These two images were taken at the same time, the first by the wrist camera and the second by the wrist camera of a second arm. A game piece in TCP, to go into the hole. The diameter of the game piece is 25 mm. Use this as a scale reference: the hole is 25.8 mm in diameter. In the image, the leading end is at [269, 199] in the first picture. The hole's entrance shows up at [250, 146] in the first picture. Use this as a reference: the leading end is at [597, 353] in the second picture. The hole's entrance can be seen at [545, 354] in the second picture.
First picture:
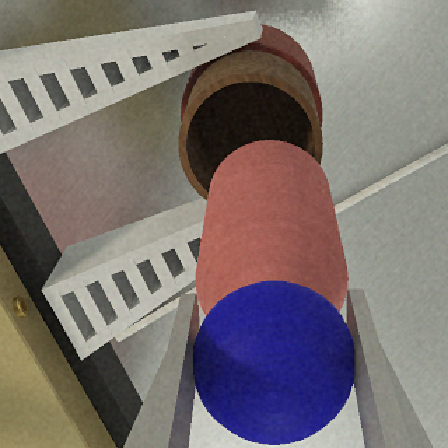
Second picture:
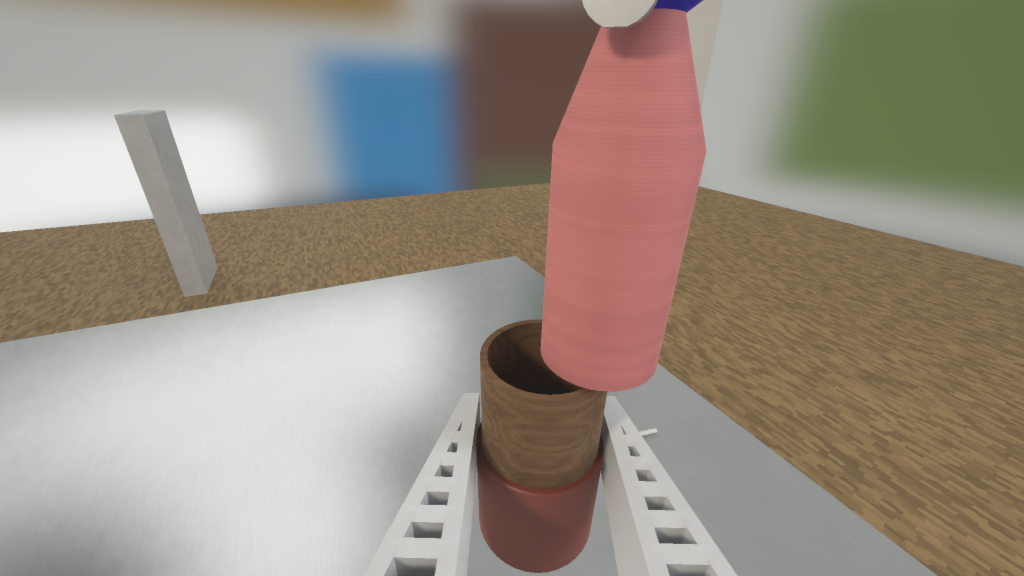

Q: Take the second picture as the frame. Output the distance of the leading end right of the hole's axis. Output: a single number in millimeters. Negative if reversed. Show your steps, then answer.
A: Leading end at [597, 353], hole at [545, 354]
Gap along the axis ≈ 0.9 mm
Pushed straight in, it lands at [596, 357]
Its miss has a component of 51.7 px right
Scale that way ≈ 4.58 px/mm
Offset = 51.7 / 4.58 = 11.3 mm
Final answer: 11.3
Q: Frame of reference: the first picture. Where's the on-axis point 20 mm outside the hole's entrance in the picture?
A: [249, 175]
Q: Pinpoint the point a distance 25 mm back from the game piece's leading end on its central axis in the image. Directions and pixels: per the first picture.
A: [270, 242]
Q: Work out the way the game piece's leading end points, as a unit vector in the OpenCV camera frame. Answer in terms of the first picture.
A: [-0.01, -0.43, 0.90]
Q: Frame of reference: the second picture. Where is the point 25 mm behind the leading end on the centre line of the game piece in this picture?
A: [612, 247]
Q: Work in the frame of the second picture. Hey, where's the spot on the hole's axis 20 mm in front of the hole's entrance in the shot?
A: [550, 273]
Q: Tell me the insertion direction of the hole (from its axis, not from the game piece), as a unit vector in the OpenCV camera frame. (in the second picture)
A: [-0.02, 0.88, 0.47]
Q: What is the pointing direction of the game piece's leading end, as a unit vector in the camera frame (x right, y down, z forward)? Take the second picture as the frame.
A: [-0.02, 0.88, 0.47]
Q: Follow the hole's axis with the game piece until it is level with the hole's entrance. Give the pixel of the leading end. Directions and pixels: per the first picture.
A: [269, 198]
